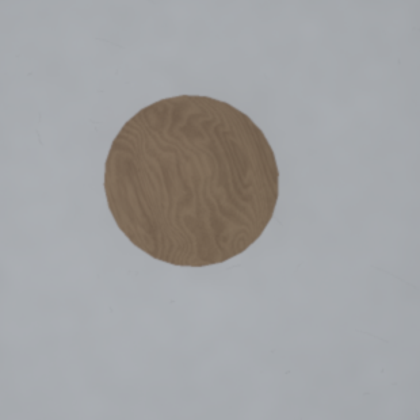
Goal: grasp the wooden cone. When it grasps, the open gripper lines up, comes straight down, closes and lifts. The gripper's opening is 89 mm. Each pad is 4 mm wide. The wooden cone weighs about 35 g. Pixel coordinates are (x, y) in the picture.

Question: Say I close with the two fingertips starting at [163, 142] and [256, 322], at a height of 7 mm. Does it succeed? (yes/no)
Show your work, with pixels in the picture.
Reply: Way in: a finger hits the wooden cone at [169, 134].
Answer: no
